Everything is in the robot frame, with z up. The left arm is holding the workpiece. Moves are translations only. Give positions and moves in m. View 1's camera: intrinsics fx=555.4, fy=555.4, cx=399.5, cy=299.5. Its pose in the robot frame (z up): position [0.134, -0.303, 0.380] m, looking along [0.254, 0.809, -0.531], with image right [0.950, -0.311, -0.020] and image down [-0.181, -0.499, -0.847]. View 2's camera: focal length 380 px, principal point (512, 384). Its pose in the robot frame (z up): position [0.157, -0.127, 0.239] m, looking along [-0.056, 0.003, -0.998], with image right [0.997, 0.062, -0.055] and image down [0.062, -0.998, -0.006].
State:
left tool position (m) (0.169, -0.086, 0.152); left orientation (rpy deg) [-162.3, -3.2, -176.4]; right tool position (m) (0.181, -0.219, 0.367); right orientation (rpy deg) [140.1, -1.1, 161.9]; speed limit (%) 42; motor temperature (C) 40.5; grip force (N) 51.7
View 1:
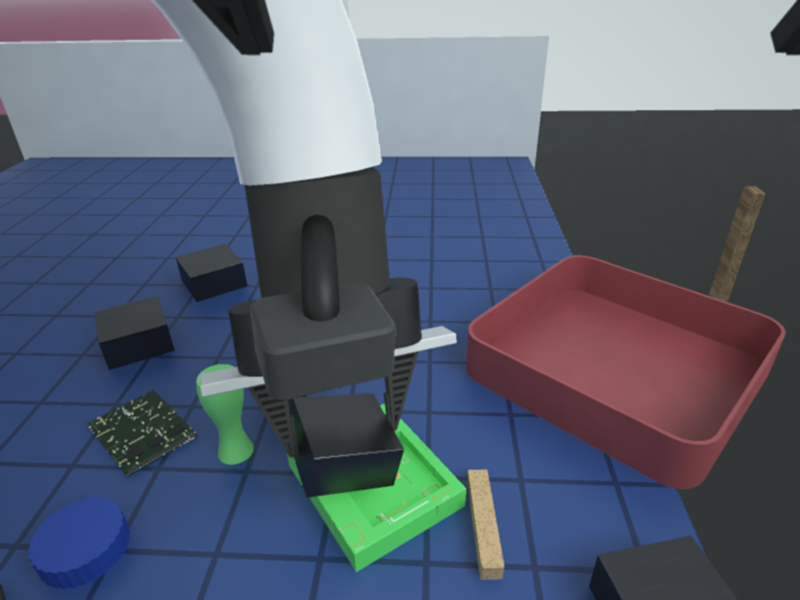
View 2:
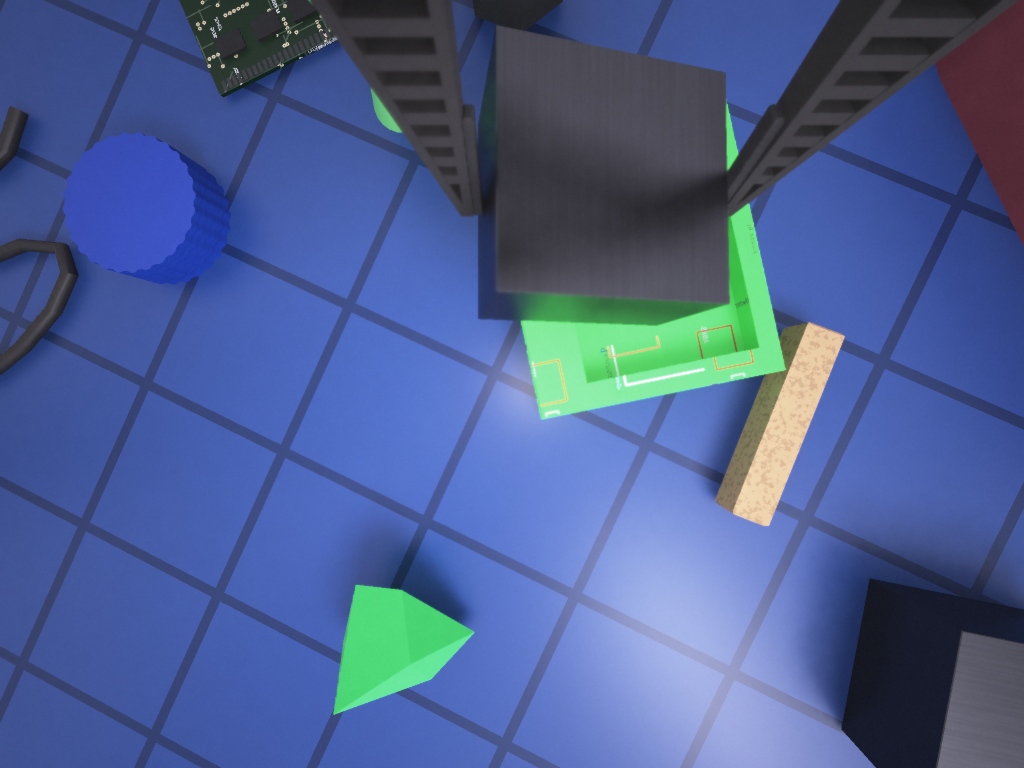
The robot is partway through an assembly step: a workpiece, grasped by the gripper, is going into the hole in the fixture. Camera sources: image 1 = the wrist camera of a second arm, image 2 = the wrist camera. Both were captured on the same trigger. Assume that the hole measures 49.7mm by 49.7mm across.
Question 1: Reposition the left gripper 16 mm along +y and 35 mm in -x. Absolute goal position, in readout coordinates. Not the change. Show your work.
Now at (0.169, -0.086, 0.152)
Move by (-0.035, 0.016, 0.000)
x: 0.169 - 0.035 = 0.134
y: -0.086 + 0.016 = -0.070
z: 0.152 + 0.000 = 0.152
Answer: (0.134, -0.070, 0.152)
